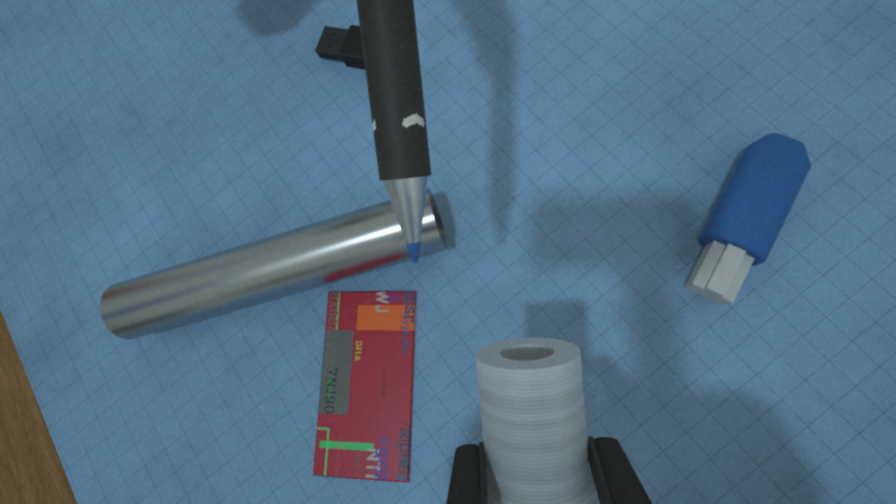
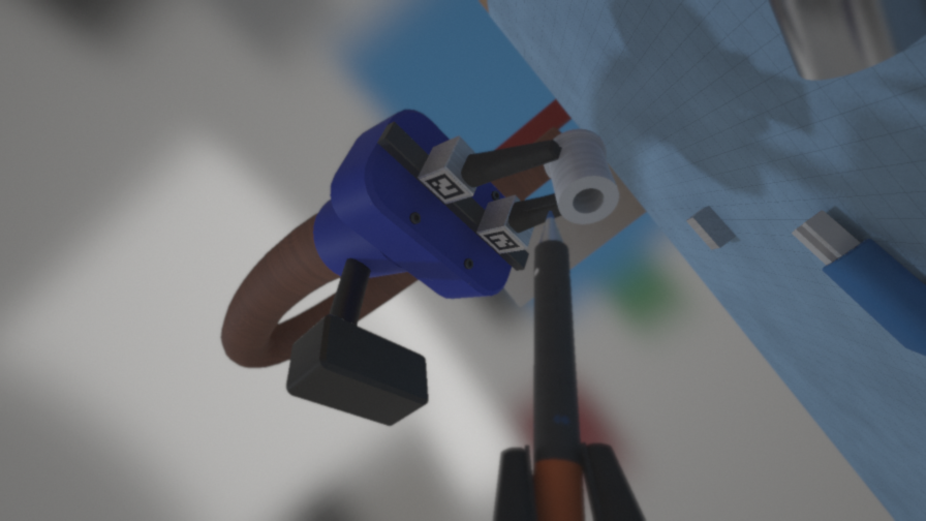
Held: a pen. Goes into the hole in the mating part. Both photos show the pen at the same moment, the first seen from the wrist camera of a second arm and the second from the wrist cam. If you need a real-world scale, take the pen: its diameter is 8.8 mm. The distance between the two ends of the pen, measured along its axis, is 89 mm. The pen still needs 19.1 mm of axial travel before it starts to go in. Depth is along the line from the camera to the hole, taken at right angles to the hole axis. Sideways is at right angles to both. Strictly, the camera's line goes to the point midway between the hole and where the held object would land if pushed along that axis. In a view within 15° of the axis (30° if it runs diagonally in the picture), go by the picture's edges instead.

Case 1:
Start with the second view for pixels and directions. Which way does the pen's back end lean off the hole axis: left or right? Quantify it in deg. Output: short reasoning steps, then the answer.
Leading end at [550, 211]
50 mm back along its center line: [554, 378]
If it were straight, that would be at [583, 367]
The difference has a component of 31.4 px left
At about 4.98 px/mm, that's 31.4 / 4.98 = 6.3 mm
Its back end leans asin(6.3 / 50) = 7° that way, so its leading end points right
=> Left, 7°

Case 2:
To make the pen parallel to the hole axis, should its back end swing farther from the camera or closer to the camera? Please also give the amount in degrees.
Closer, 3°

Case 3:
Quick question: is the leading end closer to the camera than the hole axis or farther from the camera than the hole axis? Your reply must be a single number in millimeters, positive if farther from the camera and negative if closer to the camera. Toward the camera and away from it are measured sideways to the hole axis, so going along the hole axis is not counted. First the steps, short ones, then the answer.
The second view: leading end at [550, 211], hole at [588, 201]
The first view: leading end at [415, 262], hole at [526, 351]
Let g be the gap along the axis, d the offset away from the second view's camera, and s the offset to the right in the second view
s ≈ -11.4 mm
In the second view it looks -0.5 mm out along the axis: 0.63 g + 0.77 d + 0.05 s = -0.5
In the first view it looks 16.1 mm out along the axis: 0.95 g - 0.08 d + 0.29 s = 16.1
Solving: g = 19.1 mm, d = -15.6 mm
=> -15.6

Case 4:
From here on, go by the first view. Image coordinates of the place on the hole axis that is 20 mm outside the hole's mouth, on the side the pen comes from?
[518, 245]

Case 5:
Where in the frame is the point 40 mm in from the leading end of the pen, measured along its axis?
[386, 15]

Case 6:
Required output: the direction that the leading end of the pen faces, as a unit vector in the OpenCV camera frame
[0.10, 0.97, 0.21]

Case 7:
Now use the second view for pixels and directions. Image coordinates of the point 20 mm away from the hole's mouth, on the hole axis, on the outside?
[601, 242]

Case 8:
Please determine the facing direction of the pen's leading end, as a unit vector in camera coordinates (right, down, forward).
[0.10, -0.75, 0.65]

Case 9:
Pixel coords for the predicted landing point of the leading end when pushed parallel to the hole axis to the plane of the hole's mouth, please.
[542, 173]

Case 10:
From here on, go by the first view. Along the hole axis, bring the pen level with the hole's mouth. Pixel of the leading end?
[425, 368]

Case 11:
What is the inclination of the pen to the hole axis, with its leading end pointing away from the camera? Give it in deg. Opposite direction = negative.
8

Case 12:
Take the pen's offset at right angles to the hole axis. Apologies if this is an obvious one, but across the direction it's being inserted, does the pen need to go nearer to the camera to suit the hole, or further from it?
further

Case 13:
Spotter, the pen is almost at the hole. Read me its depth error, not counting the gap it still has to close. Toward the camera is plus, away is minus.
+4.9 mm
